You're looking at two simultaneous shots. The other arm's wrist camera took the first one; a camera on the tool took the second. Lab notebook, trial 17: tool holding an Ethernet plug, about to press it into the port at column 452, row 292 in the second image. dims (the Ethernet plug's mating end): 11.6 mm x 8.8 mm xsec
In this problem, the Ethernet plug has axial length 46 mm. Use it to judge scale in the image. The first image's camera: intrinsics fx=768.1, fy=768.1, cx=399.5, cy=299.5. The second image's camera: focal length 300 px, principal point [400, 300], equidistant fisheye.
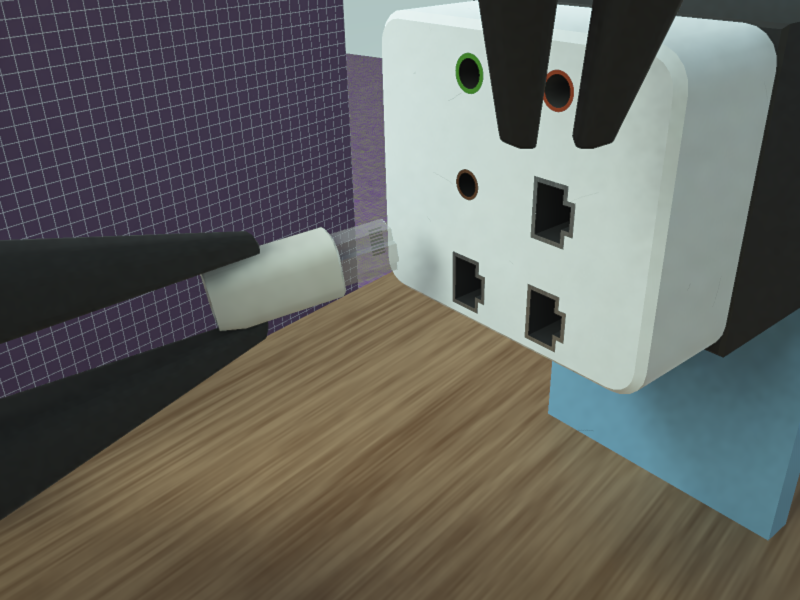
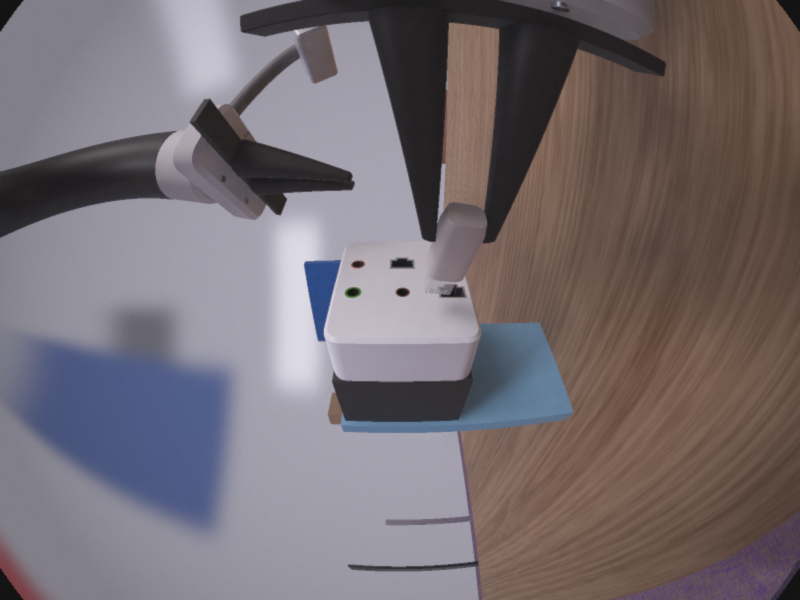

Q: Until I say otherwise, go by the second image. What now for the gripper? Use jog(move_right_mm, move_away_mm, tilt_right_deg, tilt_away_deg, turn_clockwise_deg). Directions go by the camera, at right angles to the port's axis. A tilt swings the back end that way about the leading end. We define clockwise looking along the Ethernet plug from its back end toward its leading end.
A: jog(7.7, 15.0, -11, 15, 0)

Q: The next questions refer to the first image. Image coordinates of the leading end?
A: [390, 243]

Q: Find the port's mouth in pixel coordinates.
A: [465, 282]

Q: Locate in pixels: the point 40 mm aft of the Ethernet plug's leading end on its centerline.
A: [235, 292]

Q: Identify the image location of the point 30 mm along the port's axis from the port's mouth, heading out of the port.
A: [372, 320]

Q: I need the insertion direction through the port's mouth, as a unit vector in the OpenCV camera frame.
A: [0.77, -0.31, 0.56]

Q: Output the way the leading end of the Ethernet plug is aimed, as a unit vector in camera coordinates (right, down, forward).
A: [0.91, -0.31, 0.27]

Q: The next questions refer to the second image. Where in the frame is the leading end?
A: [436, 288]

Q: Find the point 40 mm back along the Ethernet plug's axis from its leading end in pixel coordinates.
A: [462, 227]

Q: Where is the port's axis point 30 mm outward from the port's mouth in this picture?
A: [458, 243]

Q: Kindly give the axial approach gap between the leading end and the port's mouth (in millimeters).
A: 13.7 mm

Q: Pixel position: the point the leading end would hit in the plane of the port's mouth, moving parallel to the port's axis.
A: [434, 309]

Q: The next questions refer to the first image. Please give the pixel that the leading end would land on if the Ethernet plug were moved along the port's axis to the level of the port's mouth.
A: [431, 229]

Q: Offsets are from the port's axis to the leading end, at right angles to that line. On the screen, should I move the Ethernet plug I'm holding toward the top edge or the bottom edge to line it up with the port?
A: bottom
